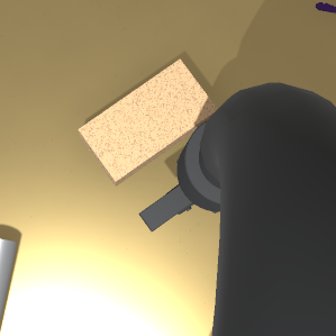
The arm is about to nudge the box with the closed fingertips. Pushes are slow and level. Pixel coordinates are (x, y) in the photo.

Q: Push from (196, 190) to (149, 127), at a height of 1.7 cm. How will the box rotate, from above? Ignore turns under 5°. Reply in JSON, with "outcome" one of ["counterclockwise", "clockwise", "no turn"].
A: {"outcome": "no turn"}
